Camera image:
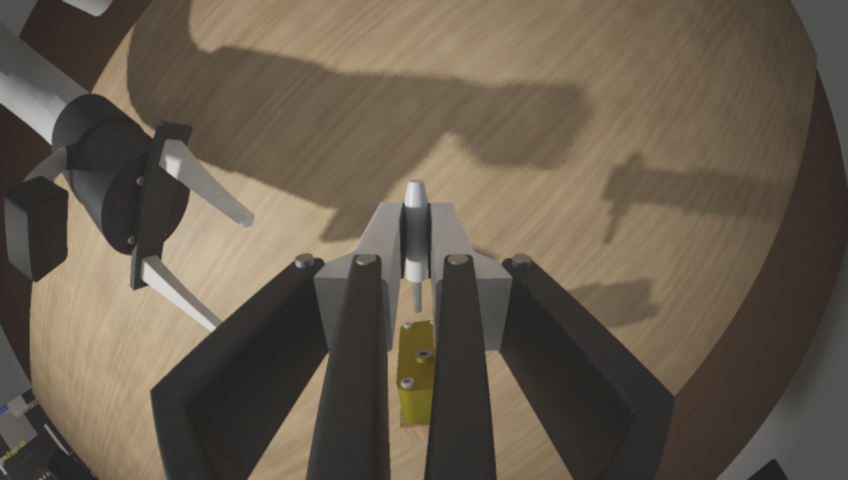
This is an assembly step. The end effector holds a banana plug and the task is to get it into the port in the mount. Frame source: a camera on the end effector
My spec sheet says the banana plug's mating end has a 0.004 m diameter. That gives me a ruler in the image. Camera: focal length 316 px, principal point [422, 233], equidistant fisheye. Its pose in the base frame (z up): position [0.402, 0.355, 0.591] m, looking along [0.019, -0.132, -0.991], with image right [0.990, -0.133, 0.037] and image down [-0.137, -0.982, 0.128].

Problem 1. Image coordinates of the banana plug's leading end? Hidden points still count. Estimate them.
[417, 311]

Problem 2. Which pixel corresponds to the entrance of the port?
[424, 353]

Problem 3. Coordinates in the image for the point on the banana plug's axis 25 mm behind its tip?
[416, 262]

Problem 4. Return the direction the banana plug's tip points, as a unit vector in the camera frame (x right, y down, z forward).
[0.00, 0.92, 0.38]

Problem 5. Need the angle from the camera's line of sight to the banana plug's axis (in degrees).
53

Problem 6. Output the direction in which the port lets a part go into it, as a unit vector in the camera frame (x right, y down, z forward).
[0.13, 0.98, 0.13]

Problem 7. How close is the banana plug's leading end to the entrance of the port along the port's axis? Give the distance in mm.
26.5 mm

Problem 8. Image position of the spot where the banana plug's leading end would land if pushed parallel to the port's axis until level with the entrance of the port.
[425, 361]

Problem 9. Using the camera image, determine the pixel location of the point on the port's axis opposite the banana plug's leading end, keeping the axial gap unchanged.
[416, 305]

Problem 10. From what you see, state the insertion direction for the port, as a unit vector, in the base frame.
[0.00, -1.00, 0.00]

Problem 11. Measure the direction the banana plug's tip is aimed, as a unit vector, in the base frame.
[-0.12, -0.96, -0.26]

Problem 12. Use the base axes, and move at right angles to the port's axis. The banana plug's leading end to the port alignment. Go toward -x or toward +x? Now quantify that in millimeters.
0.2 mm -x

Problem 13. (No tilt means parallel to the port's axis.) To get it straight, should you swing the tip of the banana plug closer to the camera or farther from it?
closer

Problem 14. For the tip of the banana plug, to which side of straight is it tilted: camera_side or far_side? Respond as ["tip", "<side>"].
["tip", "far_side"]

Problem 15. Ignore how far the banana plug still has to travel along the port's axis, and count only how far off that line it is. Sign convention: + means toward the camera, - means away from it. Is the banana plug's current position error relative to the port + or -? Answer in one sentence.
The error is +.

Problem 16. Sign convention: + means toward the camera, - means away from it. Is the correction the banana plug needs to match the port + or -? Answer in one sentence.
The correction is -.
